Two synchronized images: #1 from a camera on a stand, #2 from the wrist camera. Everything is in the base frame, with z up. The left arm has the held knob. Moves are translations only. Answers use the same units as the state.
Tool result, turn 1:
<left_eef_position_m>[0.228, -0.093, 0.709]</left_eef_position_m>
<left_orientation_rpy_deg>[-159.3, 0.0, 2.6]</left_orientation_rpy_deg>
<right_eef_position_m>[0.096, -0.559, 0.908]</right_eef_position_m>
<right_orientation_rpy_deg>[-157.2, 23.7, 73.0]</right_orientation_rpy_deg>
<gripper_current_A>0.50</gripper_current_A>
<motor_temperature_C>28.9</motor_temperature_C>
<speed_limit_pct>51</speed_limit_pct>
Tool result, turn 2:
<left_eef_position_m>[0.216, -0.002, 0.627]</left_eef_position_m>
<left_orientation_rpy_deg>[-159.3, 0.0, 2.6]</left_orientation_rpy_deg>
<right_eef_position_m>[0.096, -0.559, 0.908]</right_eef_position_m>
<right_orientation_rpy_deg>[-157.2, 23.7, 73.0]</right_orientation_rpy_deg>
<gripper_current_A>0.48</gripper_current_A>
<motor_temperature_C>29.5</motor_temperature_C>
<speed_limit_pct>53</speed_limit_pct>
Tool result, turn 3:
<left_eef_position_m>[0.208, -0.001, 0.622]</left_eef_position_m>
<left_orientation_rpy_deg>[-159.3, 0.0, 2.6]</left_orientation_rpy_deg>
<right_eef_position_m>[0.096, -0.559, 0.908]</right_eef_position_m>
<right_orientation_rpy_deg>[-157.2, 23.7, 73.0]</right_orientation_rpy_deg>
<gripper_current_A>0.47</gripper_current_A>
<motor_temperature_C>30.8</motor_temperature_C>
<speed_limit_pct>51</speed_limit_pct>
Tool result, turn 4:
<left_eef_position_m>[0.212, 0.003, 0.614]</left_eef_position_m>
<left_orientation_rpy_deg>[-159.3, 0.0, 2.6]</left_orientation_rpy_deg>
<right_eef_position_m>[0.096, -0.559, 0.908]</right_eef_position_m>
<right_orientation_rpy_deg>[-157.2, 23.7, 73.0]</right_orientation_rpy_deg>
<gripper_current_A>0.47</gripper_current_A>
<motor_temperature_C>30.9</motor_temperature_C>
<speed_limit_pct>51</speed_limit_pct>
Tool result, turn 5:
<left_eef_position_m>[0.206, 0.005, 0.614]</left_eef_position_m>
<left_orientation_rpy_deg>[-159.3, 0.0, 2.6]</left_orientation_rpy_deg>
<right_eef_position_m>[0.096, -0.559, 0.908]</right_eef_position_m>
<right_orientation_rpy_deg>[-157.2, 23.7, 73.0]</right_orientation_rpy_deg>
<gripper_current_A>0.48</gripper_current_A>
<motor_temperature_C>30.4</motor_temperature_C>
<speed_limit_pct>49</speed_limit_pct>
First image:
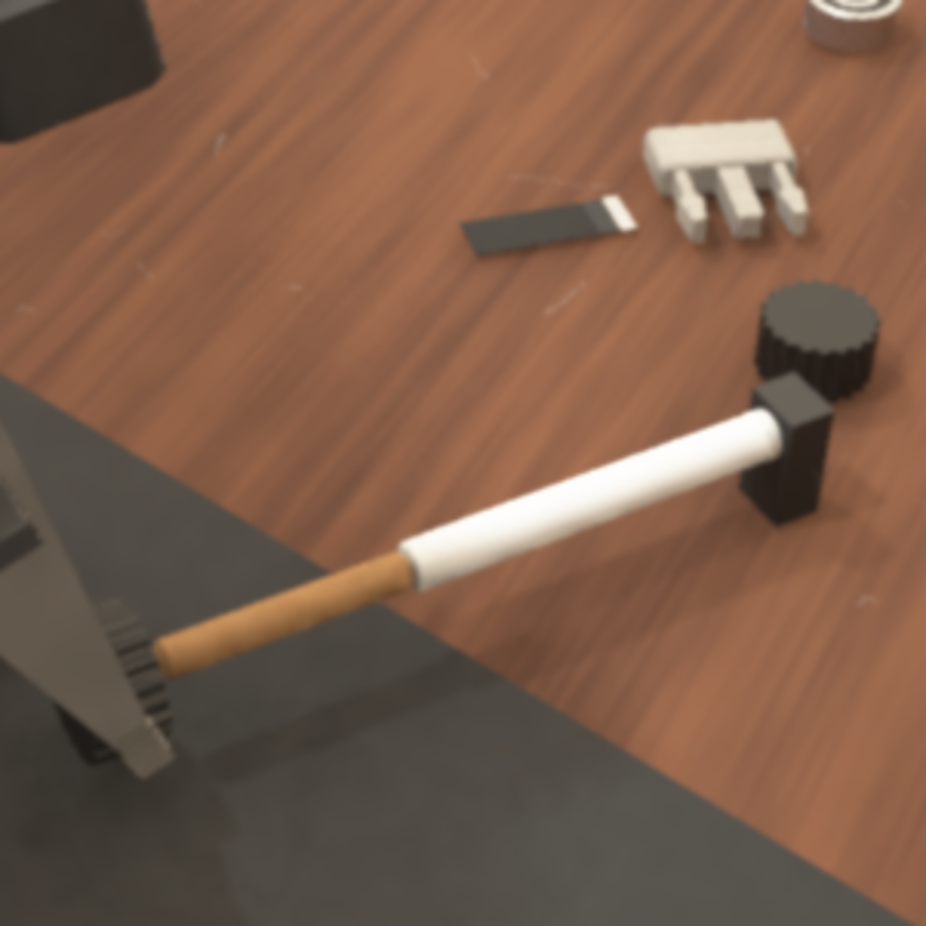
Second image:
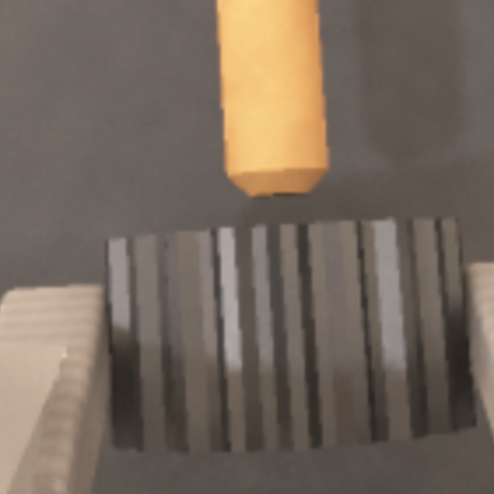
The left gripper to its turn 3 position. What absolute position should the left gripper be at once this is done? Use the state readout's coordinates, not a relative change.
[0.208, -0.001, 0.622]
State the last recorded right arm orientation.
[-157.2, 23.7, 73.0]
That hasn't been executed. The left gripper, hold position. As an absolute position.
[0.206, 0.005, 0.614]
